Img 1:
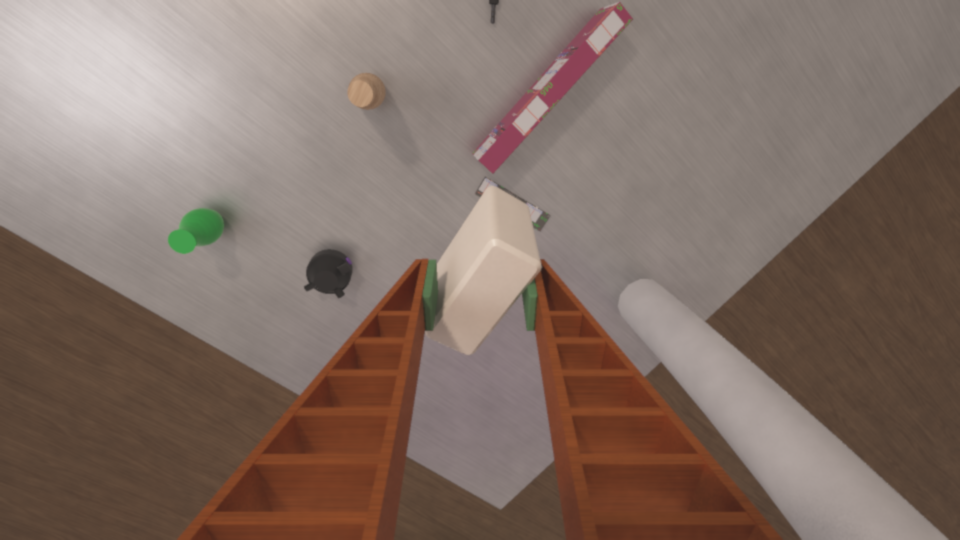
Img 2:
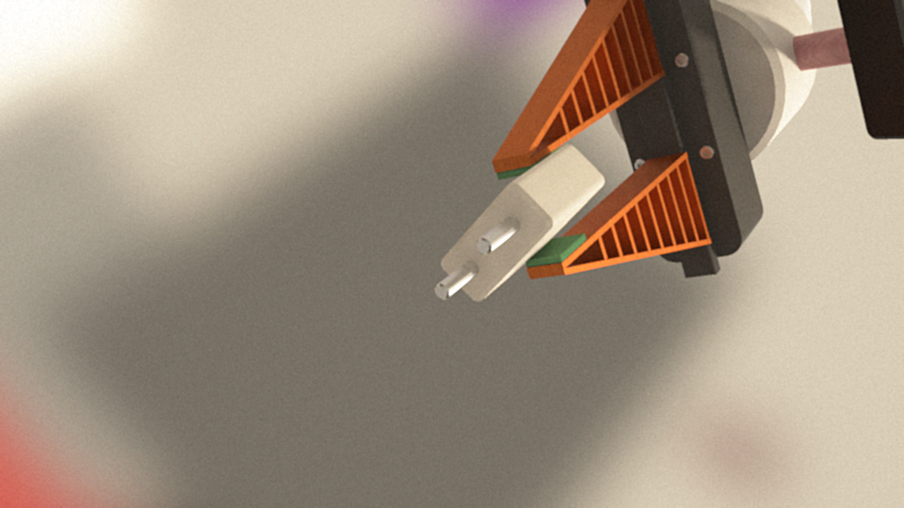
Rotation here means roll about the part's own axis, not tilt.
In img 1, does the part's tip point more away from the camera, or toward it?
away
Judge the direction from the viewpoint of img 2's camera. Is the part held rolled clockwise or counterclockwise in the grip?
counterclockwise
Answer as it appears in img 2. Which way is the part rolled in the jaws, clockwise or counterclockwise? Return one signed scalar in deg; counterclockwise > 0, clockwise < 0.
31
